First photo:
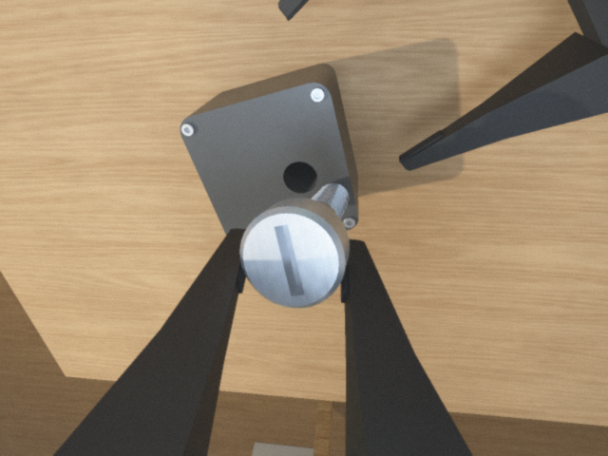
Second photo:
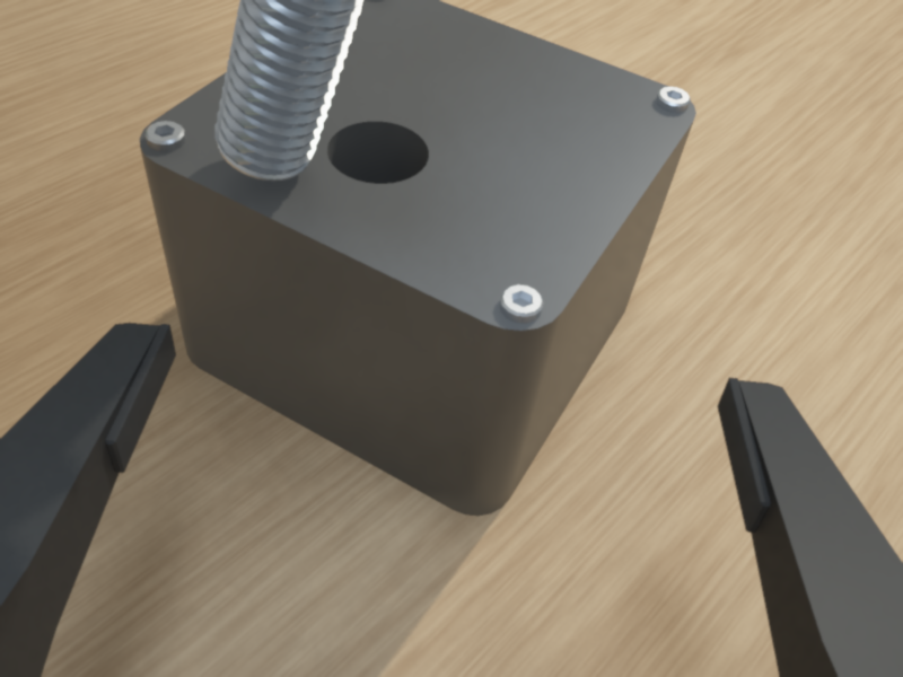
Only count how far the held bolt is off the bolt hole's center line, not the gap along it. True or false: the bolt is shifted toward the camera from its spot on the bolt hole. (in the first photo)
False
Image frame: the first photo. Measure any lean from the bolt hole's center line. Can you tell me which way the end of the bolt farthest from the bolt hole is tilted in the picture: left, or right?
Left
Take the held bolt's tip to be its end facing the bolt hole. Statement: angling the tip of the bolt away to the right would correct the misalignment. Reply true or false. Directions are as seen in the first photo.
false
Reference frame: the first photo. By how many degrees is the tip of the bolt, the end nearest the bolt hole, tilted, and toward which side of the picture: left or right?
8° to the right
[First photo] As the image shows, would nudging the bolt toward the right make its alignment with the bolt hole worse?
Yes
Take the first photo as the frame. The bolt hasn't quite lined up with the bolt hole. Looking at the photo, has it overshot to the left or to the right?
It has overshot to the right.
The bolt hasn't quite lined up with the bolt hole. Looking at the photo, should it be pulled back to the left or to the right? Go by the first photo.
It should be pulled back to the left.
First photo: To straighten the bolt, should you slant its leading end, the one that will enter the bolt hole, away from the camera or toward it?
toward
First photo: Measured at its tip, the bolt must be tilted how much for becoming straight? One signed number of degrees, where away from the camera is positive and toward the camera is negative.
-15°
